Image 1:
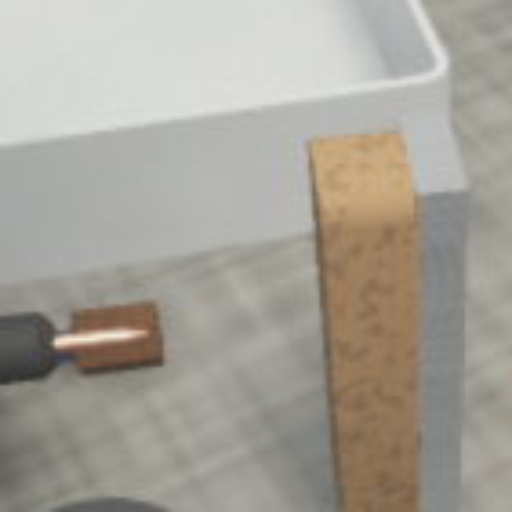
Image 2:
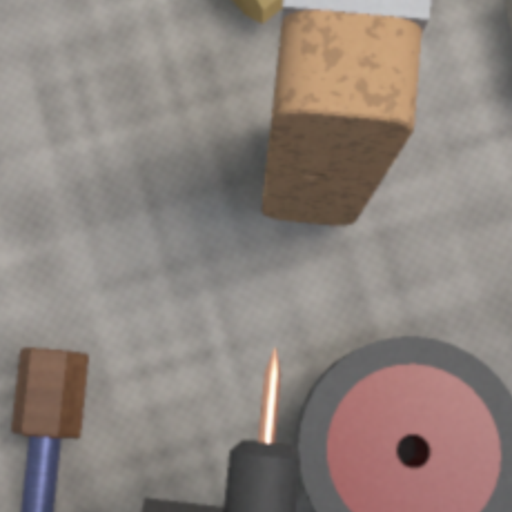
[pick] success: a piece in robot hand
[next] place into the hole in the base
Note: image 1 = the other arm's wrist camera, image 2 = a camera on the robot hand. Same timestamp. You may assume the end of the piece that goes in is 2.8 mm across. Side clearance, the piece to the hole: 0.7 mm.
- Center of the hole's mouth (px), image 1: [324, 328]
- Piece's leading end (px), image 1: [147, 333]
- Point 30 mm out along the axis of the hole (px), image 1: [145, 349]
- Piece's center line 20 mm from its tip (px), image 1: [25, 347]
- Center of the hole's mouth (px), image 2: [313, 175]
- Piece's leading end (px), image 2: [275, 348]
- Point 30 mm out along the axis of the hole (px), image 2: [297, 353]
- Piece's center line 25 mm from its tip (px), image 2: [260, 504]
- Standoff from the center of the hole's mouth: 29.6 mm
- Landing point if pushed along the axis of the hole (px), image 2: [292, 173]
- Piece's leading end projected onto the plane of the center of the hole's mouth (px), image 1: [321, 313]
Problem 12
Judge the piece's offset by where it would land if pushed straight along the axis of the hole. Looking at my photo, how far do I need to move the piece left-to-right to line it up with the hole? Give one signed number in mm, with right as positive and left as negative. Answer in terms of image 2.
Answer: +3.6 mm
